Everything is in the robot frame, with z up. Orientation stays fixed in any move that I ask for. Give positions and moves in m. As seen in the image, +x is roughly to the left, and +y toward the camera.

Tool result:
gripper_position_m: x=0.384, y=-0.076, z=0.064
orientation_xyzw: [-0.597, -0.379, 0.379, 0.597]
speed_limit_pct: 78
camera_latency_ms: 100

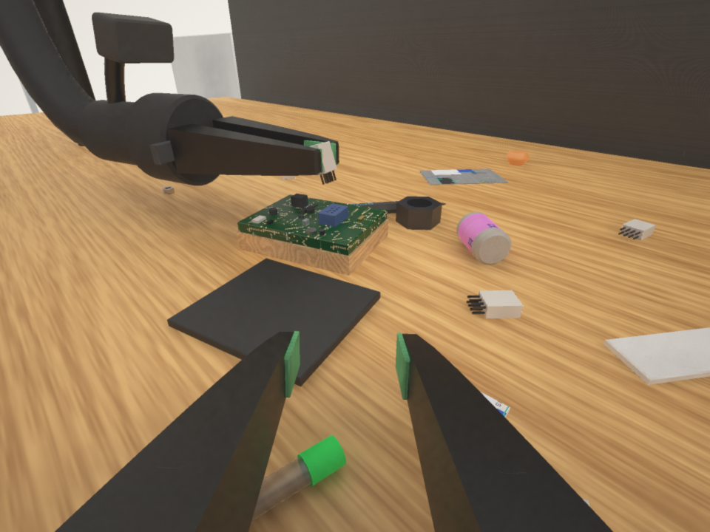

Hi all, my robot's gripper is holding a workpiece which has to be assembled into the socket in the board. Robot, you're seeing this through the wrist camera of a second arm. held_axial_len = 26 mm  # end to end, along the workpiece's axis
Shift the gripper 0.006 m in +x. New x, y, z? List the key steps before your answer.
Now at x=0.384, y=-0.076, z=0.064
Move by x=0.006, y=0.000, z=0.000
x: 0.384 + 0.006 = 0.390
y: -0.076 + 0.000 = -0.076
z: 0.064 + 0.000 = 0.064
Answer: x=0.390, y=-0.076, z=0.064
